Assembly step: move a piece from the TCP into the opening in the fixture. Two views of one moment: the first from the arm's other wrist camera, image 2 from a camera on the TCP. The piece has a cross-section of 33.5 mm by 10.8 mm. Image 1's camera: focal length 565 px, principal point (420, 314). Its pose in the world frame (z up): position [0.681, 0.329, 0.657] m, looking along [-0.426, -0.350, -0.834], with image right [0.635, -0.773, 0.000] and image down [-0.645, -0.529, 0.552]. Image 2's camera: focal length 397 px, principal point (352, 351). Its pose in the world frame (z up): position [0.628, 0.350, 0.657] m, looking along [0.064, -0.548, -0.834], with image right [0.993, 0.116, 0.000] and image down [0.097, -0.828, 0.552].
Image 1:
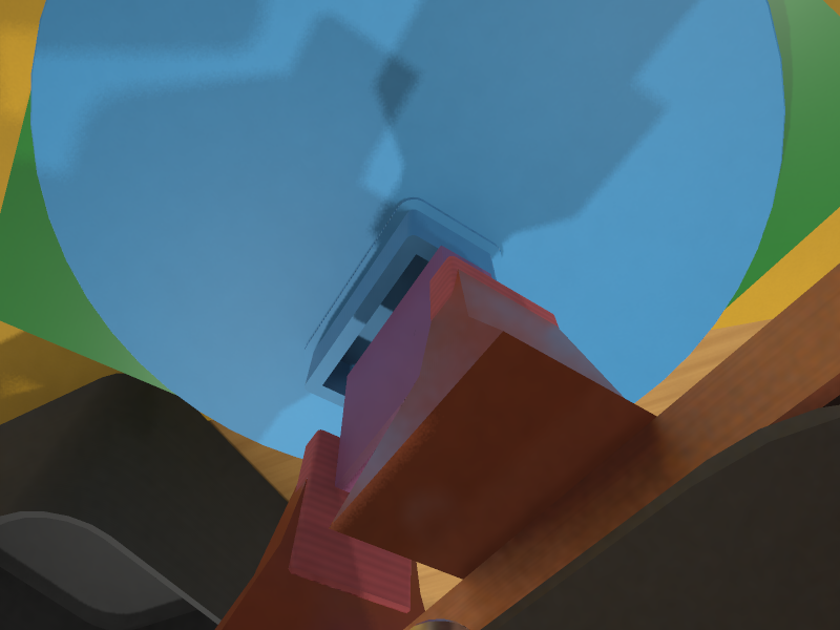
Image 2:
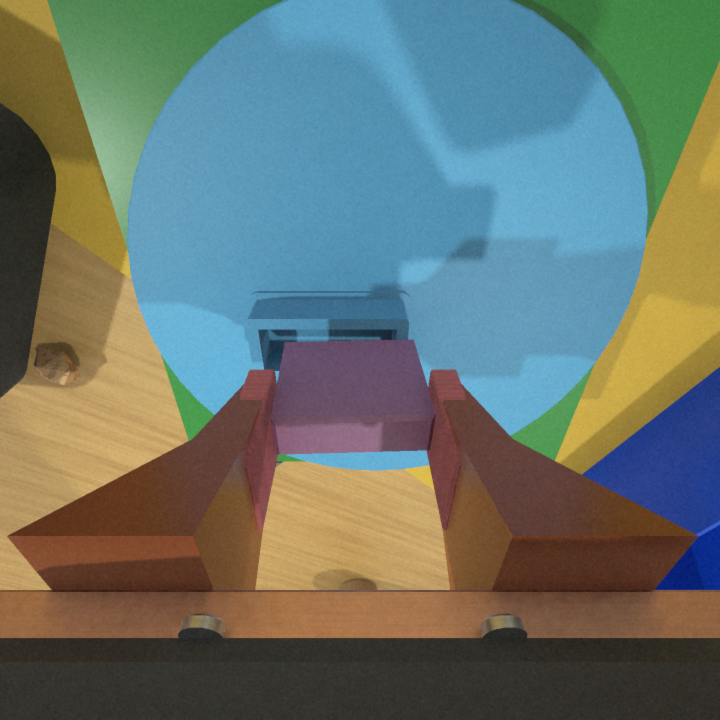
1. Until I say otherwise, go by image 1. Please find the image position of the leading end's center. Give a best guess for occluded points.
(415, 324)
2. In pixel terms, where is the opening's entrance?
(395, 340)
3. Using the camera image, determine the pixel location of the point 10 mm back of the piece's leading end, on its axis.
(416, 355)
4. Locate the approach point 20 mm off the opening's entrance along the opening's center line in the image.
(391, 411)
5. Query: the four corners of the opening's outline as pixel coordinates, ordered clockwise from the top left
(416, 254), (477, 289), (378, 411), (322, 385)
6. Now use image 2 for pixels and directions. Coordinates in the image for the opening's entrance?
(328, 350)
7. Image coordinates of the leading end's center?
(349, 355)
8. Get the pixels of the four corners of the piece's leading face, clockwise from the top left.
(289, 343), (409, 340), (406, 367), (292, 369)
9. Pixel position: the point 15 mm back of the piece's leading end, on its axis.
(351, 391)
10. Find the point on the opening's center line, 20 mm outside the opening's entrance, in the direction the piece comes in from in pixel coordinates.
(323, 399)
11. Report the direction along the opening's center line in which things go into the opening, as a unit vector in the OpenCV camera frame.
[0.00, -0.55, 0.83]
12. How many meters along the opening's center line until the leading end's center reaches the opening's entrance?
0.0008 m
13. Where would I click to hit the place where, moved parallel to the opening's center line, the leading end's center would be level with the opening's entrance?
(349, 353)
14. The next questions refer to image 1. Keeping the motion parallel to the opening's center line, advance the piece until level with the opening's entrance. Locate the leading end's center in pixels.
(415, 322)
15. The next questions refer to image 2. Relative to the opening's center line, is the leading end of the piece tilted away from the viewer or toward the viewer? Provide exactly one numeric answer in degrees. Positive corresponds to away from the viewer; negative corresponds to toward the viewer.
-1
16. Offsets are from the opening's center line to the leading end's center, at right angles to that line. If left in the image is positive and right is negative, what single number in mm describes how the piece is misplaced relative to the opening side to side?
-5.8 mm
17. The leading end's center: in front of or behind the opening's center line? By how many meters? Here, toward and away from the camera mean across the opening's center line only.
0.0006 m behind
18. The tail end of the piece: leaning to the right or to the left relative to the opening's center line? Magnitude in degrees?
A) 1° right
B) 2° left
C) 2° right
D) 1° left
C
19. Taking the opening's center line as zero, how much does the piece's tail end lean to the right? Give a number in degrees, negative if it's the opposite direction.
2
